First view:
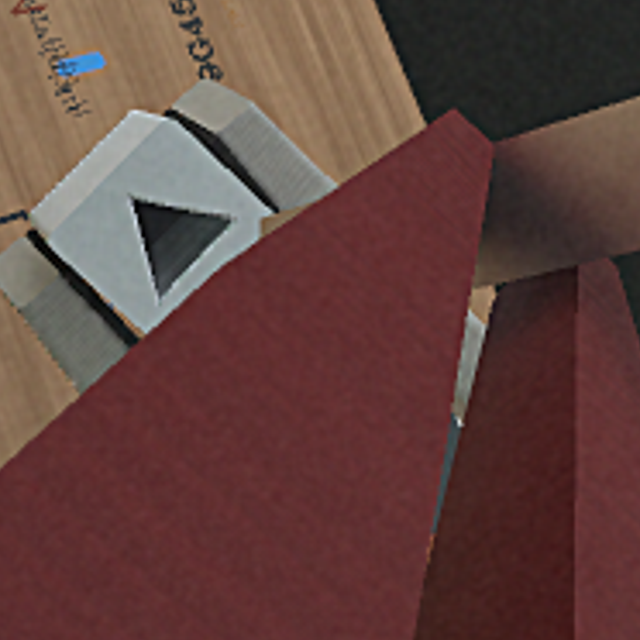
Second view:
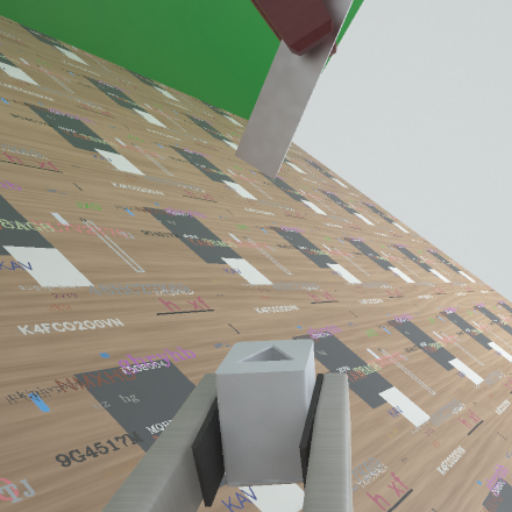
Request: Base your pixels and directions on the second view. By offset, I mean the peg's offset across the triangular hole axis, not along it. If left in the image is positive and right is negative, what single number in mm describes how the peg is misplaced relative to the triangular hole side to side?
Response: -3 mm
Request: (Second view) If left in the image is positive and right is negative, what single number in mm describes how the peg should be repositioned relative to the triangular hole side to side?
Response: +3 mm
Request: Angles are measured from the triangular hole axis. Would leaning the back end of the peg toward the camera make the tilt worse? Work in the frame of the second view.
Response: Yes
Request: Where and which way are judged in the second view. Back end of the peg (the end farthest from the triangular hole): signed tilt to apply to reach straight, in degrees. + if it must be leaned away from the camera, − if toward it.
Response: 12°
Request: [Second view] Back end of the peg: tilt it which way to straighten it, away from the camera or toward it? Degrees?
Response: Away from the camera, 12°
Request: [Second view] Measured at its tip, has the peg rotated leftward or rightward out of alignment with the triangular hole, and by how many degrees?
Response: Leftward, 26°
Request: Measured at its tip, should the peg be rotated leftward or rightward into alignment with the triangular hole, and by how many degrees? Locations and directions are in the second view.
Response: Rightward, 26°
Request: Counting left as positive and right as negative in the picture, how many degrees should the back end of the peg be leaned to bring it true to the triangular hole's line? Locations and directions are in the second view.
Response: 26°
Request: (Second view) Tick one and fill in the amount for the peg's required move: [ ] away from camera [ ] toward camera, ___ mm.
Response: Away from camera, 2 mm
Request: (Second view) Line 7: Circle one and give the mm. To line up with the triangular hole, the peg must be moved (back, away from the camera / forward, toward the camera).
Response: Back, away from the camera, 2 mm
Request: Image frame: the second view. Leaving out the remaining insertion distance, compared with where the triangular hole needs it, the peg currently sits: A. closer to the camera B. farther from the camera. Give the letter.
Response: A
